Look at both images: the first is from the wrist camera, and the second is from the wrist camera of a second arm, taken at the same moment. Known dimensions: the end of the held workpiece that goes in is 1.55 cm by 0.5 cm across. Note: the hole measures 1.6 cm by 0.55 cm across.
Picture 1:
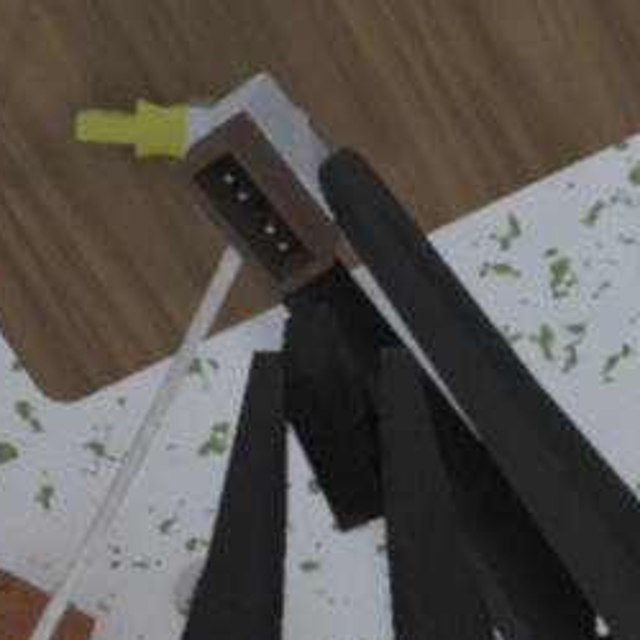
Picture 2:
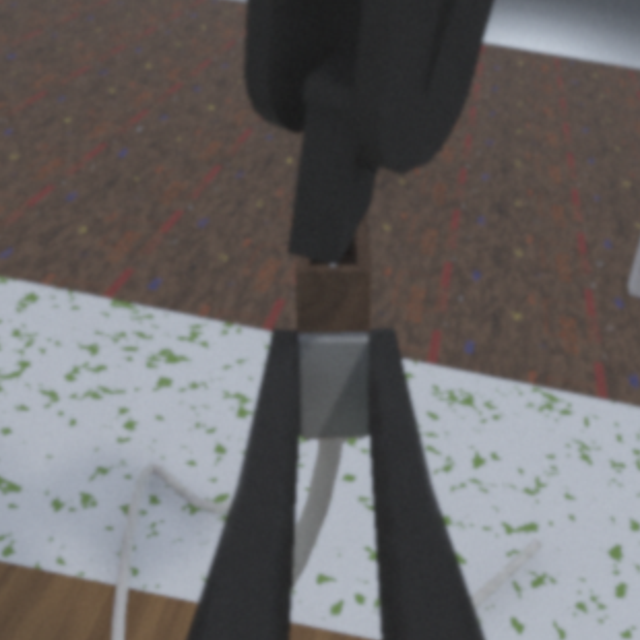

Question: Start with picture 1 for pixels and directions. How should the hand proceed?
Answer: Swing the held workpiece's rear end 5° to the left and 7° further from the camera, pivoting on its leading end. Roll it 14° anticlockwise, as seen from its rear end. Shift the held workpiece 13.3 mm to the left and 10.4 mm nearer to the camera. Then slide it straight in.
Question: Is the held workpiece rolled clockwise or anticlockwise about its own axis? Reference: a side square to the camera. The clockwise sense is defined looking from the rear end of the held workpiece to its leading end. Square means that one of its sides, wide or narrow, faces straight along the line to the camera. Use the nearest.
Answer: Anticlockwise
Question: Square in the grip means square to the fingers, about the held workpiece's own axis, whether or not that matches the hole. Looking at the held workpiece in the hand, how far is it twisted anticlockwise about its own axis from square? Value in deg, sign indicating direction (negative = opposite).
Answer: +21
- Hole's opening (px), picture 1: x=253, y=218
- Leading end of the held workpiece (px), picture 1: x=333, y=369
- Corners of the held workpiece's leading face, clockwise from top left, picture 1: x=284, y=317, x=327, y=300, x=381, y=420, x=339, y=436
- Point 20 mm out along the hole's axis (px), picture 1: x=218, y=302
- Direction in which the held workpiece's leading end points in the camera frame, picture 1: [0.00, -0.32, 0.95]
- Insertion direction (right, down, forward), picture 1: [0.11, -0.39, 0.91]
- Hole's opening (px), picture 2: x=333, y=234
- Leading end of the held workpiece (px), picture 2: x=331, y=229
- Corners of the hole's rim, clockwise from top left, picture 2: x=311, y=207, x=354, y=207, x=358, y=265, x=309, y=265
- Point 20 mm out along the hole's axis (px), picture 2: x=332, y=74
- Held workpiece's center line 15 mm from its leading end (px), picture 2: x=353, y=88
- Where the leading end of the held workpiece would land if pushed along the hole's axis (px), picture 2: x=332, y=304
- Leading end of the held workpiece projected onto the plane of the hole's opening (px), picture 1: x=342, y=330
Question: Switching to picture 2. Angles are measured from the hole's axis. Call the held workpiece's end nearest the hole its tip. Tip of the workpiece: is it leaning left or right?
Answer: Left.
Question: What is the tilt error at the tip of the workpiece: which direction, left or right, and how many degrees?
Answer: Left, 8°
